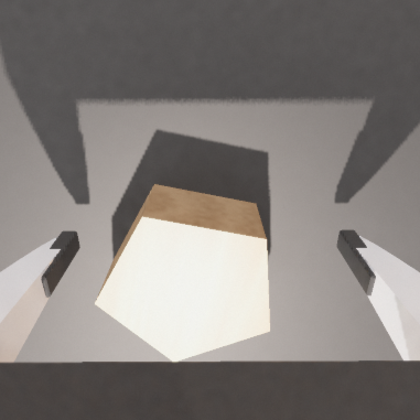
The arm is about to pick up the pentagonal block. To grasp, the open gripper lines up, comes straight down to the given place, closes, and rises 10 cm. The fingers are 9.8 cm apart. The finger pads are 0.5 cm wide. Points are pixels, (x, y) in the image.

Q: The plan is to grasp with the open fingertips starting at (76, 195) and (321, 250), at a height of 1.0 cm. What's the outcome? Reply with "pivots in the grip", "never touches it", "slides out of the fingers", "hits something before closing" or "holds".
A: holds
